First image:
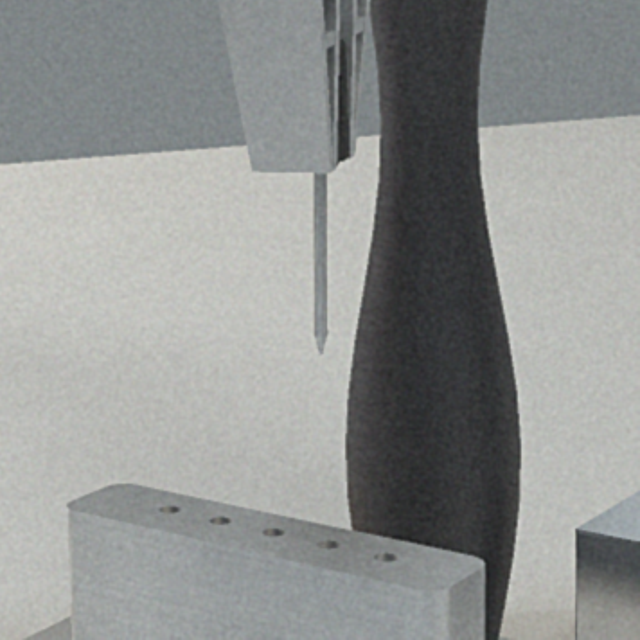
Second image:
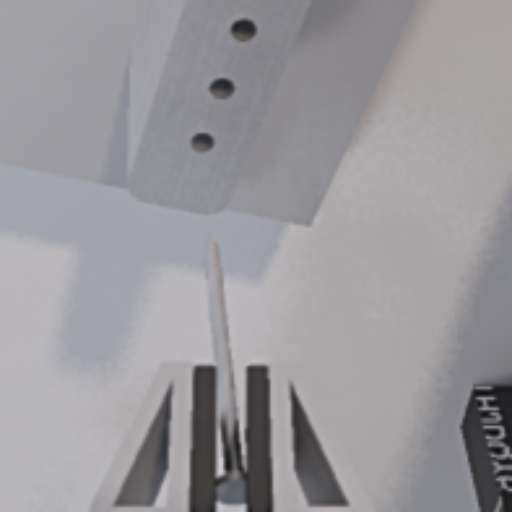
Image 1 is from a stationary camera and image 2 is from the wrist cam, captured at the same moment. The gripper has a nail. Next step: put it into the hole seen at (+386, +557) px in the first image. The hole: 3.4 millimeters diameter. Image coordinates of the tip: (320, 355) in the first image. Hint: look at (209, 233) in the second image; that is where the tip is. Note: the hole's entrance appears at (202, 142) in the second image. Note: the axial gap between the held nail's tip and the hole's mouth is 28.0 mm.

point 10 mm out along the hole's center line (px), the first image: (385, 487)
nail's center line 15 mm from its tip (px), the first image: (320, 246)
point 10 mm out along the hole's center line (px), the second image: (204, 190)
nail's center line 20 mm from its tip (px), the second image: (223, 364)
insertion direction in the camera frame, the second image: [-0.04, -0.69, 0.72]
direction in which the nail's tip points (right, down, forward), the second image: [-0.08, -0.69, 0.72]
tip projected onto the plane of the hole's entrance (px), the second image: (203, 90)
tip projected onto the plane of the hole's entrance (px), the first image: (324, 550)
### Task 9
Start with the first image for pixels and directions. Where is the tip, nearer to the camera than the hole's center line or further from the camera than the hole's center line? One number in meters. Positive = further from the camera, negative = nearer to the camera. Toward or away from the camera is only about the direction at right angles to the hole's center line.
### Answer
0.0025
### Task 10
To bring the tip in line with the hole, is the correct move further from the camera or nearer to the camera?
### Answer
nearer
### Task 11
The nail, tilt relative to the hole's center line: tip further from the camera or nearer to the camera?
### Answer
nearer
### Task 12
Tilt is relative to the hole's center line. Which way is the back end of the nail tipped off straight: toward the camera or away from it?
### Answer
The back end is tipped away from the camera.
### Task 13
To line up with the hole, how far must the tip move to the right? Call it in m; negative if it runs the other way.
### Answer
0.0084
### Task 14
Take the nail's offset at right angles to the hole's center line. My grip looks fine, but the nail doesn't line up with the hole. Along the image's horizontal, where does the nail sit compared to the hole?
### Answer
To the left of it.
